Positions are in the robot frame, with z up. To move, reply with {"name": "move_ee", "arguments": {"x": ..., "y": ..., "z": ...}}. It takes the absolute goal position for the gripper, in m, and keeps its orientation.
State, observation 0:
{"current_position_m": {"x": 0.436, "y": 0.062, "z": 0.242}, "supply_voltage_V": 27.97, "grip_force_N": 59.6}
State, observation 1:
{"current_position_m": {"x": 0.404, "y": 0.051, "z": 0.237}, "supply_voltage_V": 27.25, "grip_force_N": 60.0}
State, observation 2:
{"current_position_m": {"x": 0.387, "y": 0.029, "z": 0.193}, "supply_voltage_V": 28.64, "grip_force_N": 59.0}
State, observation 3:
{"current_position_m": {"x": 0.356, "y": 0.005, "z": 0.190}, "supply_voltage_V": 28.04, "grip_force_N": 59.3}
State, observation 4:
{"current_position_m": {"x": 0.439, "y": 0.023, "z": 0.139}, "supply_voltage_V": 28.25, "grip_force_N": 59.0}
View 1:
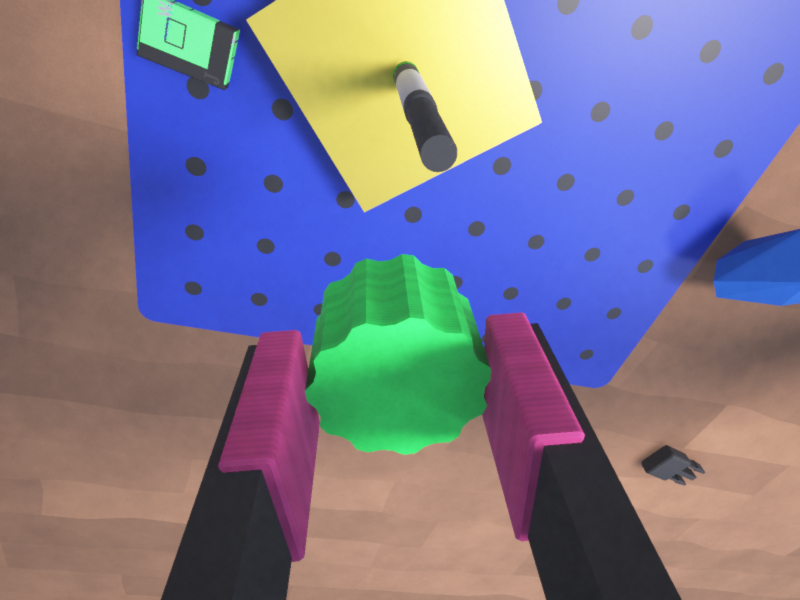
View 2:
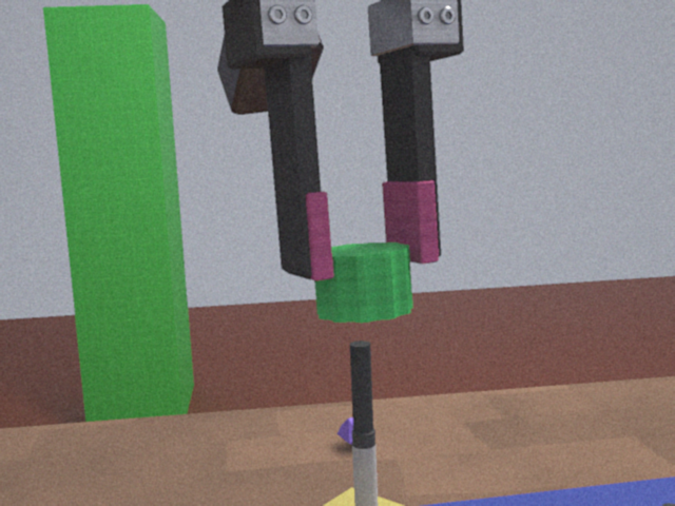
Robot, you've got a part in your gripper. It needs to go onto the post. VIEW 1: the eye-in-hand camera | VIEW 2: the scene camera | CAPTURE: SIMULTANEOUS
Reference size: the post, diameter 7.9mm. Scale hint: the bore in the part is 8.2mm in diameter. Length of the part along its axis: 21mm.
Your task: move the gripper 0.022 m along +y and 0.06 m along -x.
{"name": "move_ee", "arguments": {"x": 0.379, "y": 0.045, "z": 0.139}}
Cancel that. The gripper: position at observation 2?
{"x": 0.387, "y": 0.029, "z": 0.193}
